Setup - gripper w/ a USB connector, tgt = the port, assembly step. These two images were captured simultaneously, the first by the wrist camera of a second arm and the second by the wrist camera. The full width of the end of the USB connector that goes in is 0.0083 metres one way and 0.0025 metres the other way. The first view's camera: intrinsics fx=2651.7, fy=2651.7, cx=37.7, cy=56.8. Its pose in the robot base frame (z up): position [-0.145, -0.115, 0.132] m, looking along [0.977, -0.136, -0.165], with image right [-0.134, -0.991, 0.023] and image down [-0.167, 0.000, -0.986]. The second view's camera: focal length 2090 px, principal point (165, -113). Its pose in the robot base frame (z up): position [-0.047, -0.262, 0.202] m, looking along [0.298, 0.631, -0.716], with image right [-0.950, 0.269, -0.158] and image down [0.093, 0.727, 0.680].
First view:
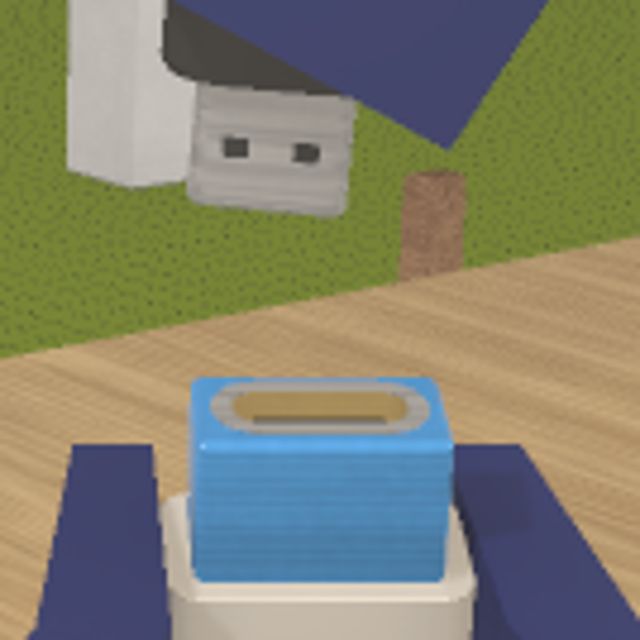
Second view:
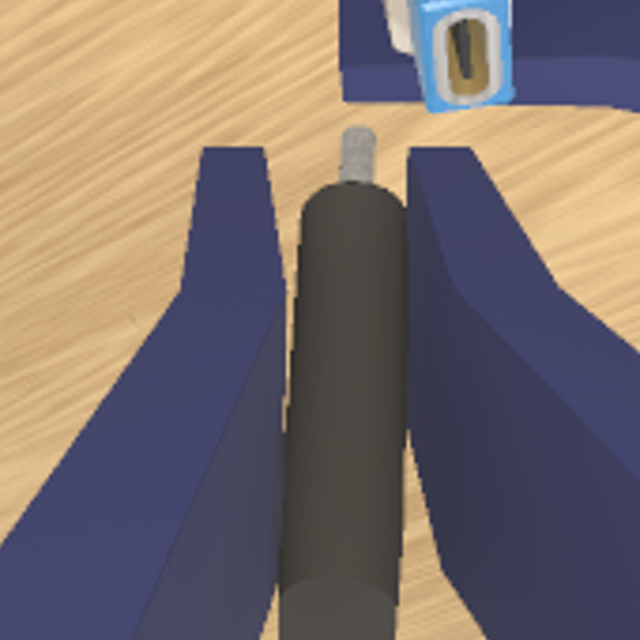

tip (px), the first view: (265, 206)
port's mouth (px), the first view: (320, 407)
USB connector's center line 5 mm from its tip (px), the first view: (273, 113)
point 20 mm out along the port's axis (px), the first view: (337, 36)
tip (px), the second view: (357, 161)
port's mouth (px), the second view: (467, 57)
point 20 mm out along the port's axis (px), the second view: (521, 273)
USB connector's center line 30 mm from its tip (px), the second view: (341, 514)
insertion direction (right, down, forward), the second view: [-0.08, -0.68, 0.73]
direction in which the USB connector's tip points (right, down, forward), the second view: [0.10, -0.65, 0.76]
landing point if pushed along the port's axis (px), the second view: (345, 96)
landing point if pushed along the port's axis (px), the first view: (261, 315)

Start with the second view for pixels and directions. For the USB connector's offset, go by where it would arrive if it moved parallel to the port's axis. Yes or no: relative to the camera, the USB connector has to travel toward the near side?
Yes

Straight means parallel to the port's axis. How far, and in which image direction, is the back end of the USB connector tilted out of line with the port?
9.7° to the left

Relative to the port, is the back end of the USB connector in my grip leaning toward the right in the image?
No

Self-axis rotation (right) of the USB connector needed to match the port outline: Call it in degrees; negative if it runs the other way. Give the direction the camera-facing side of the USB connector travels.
-6.3

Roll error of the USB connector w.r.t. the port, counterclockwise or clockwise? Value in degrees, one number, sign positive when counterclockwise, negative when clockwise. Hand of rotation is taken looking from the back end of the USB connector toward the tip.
-6.3

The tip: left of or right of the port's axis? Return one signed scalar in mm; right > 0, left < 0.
-9.7

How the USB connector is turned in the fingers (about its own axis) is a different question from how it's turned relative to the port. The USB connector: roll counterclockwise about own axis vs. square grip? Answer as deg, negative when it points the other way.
2.3

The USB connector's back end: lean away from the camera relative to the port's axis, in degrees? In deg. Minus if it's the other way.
-4.7

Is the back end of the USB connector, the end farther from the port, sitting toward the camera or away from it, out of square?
Toward the camera

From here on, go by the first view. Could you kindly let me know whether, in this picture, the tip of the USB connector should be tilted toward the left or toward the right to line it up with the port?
The tip should be tilted toward the right.
